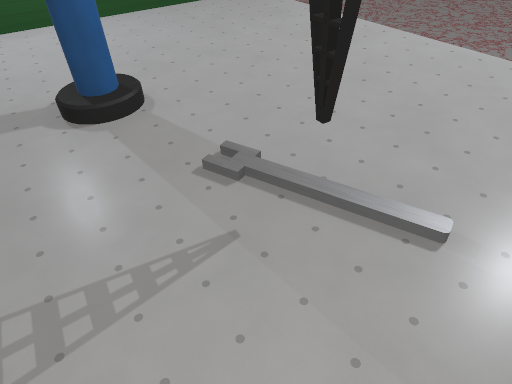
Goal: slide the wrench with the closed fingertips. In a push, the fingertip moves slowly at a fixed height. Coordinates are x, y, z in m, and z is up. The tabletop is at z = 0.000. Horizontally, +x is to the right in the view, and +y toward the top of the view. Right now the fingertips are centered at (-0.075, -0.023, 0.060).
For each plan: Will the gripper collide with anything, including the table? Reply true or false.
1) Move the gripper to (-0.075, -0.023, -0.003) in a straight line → true
